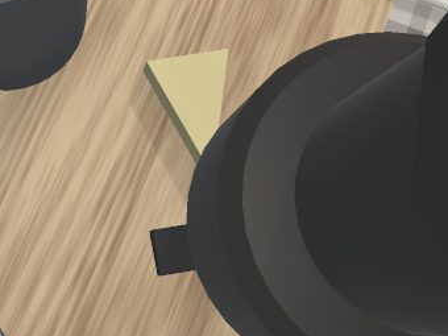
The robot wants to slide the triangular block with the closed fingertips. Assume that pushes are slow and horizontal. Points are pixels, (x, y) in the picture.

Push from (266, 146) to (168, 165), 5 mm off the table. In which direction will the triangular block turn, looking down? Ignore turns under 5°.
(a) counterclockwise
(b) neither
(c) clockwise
c
